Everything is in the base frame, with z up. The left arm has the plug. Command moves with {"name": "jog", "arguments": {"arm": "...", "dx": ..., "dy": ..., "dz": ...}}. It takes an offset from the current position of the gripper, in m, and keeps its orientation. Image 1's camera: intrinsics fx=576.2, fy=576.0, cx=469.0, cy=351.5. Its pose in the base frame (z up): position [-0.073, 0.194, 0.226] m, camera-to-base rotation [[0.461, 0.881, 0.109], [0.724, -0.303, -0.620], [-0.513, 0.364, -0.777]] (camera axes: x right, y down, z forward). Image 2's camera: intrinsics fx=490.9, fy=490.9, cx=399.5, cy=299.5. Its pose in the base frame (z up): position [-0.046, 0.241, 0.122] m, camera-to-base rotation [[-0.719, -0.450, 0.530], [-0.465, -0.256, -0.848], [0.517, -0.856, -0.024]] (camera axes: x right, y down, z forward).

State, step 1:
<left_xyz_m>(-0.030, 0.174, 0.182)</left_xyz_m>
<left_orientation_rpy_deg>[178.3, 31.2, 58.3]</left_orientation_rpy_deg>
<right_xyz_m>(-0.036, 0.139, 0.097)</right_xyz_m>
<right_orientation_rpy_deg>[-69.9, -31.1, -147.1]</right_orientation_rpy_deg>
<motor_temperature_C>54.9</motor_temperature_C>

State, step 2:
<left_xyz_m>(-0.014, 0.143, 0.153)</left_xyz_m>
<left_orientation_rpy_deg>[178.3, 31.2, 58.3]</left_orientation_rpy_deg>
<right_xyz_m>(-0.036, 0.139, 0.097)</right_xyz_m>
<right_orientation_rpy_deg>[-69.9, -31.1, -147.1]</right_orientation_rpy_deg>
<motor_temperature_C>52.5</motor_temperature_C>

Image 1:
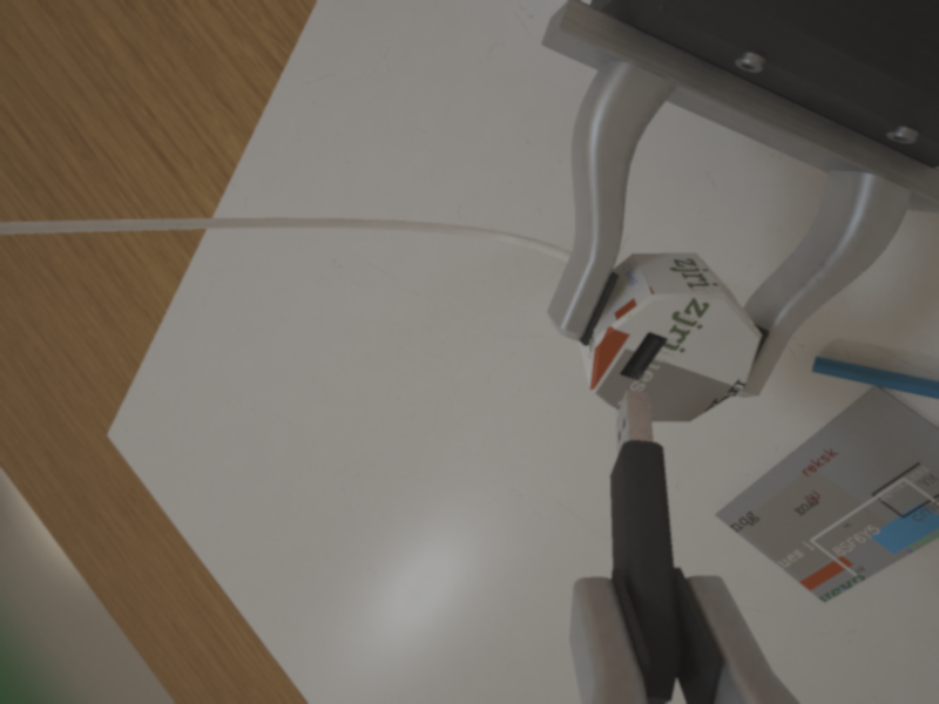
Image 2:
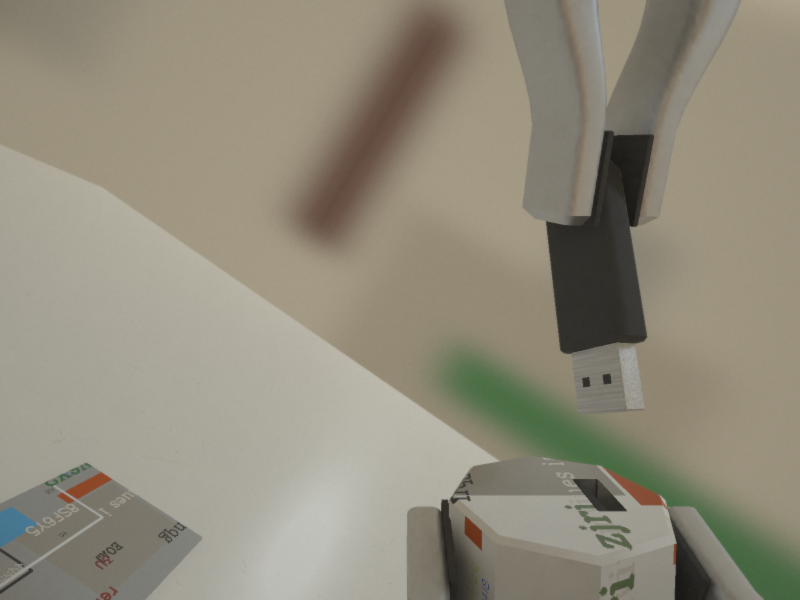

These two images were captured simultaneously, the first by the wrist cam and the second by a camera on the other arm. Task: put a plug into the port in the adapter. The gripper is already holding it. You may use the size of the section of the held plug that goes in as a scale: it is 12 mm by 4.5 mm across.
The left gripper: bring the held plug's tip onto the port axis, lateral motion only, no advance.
{"name": "jog", "arguments": {"arm": "left", "dx": 0.000, "dy": 0.005, "dz": -0.002}}
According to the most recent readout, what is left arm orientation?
[178.3, 31.2, 58.3]
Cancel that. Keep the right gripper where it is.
{"name": "jog", "arguments": {"arm": "right", "dx": 0.000, "dy": 0.000, "dz": 0.000}}
